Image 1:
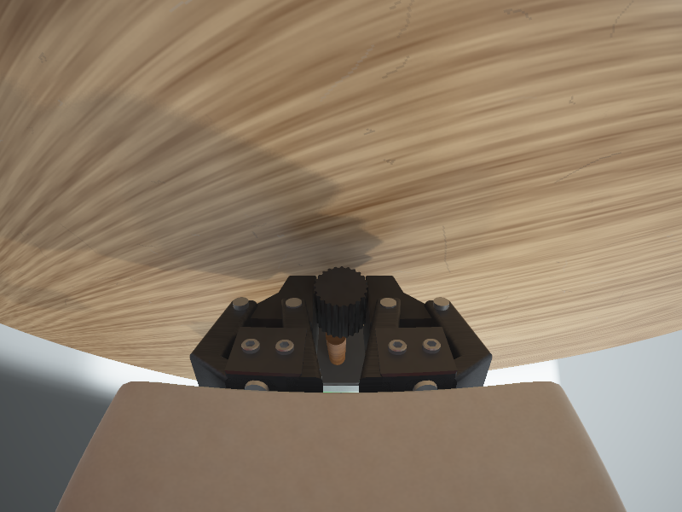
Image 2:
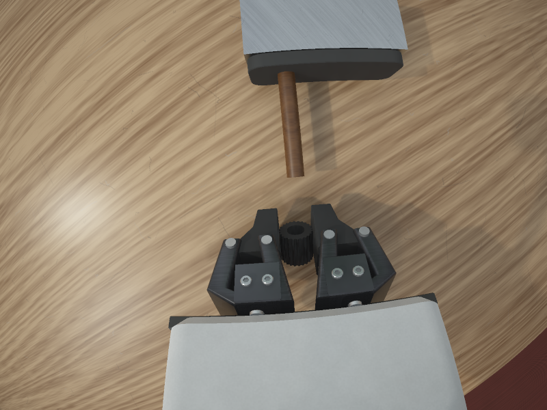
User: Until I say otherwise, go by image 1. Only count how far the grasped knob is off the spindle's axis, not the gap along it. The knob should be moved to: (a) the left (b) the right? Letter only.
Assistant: a

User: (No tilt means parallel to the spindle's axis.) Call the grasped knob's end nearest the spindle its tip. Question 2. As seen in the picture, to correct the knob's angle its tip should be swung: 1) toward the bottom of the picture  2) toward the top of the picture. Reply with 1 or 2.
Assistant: 2

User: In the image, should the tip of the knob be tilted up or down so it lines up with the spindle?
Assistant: up
